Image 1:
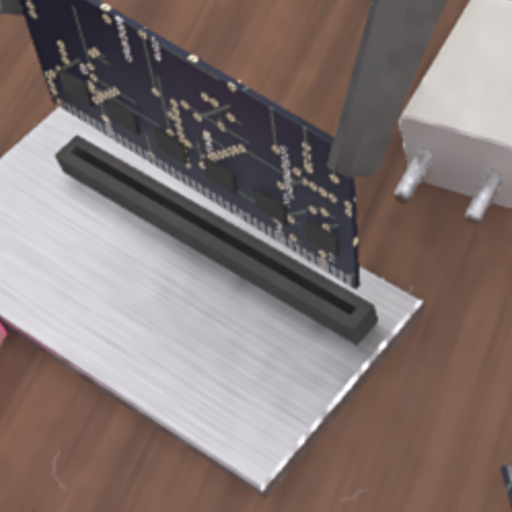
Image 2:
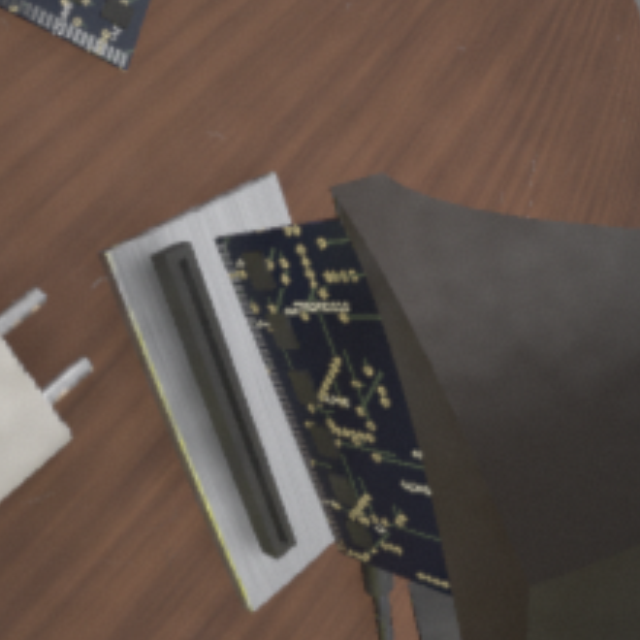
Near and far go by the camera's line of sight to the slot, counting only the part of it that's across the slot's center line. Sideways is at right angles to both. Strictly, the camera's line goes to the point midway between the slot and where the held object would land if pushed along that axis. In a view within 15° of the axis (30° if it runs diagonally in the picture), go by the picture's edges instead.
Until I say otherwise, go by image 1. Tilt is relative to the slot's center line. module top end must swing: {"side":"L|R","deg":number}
{"side":"L","deg":7}

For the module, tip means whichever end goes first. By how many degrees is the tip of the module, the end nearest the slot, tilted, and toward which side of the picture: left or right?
7° to the left

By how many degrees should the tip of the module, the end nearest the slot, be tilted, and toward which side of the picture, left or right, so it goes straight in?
7° to the right

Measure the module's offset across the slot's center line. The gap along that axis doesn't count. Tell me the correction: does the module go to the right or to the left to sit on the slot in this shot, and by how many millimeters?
To the left, 1.8 millimeters

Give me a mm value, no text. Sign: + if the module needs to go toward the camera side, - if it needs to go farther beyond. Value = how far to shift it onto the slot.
-5.2

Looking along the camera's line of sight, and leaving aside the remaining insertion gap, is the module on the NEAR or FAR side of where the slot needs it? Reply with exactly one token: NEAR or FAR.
NEAR

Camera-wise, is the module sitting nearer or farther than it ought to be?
nearer
